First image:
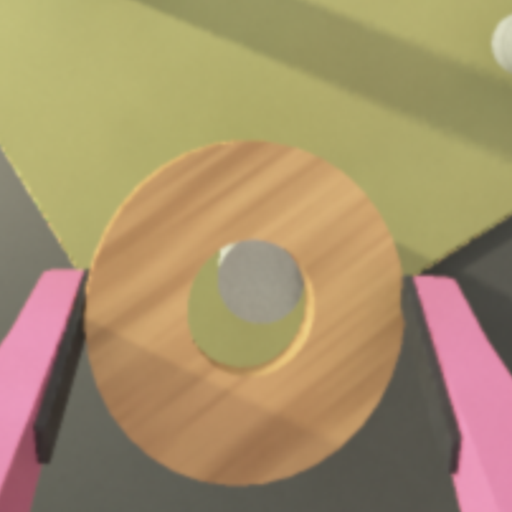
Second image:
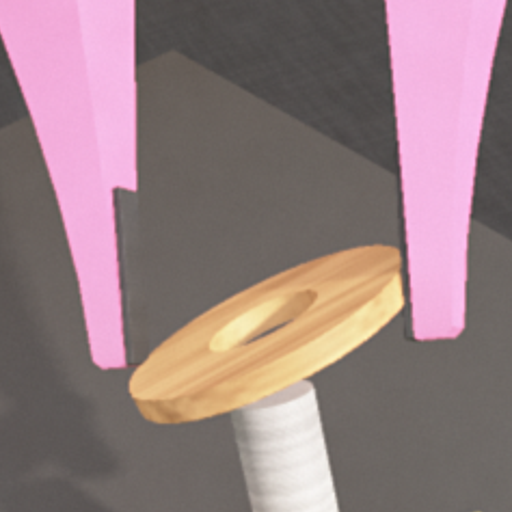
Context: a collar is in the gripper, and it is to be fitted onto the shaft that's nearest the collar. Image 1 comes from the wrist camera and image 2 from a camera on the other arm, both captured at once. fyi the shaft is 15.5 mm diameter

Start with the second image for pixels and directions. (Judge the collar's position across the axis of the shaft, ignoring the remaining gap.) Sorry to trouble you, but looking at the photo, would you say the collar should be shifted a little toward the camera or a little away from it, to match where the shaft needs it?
away

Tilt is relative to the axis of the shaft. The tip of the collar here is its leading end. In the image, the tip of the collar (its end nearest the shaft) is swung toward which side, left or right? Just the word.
right

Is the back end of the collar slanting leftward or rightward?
It slants leftward.

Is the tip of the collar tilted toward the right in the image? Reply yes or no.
yes

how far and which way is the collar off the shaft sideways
3 mm right

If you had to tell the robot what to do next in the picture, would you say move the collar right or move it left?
I'd say move it left.

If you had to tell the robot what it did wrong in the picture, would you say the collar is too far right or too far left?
I'd say it's too far right.
